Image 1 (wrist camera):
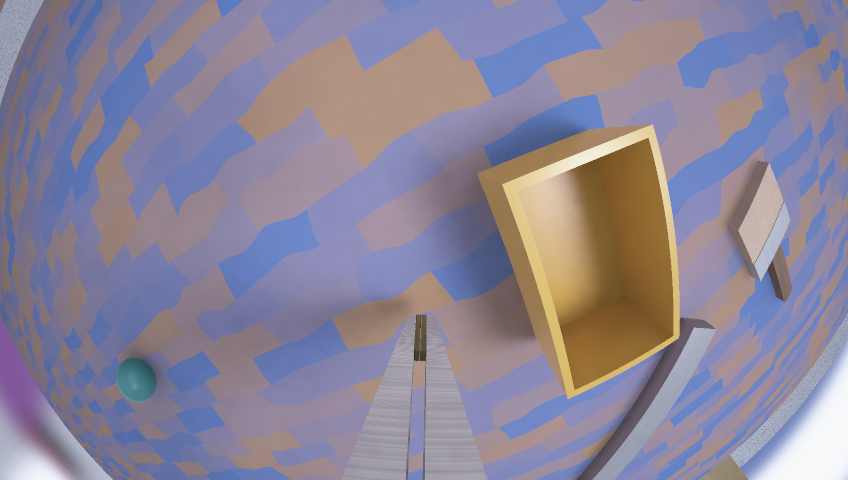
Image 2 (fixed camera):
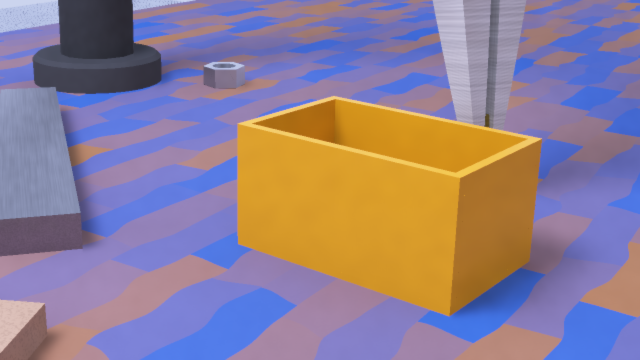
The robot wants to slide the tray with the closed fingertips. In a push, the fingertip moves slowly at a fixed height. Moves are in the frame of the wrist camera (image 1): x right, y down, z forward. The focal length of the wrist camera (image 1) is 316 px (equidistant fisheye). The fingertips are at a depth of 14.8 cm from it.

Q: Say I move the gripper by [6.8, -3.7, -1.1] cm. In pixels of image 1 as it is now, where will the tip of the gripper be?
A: [567, 243]

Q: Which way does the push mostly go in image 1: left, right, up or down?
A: right

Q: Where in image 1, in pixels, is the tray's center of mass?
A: [584, 254]

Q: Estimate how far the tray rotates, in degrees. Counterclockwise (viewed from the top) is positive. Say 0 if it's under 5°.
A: -10
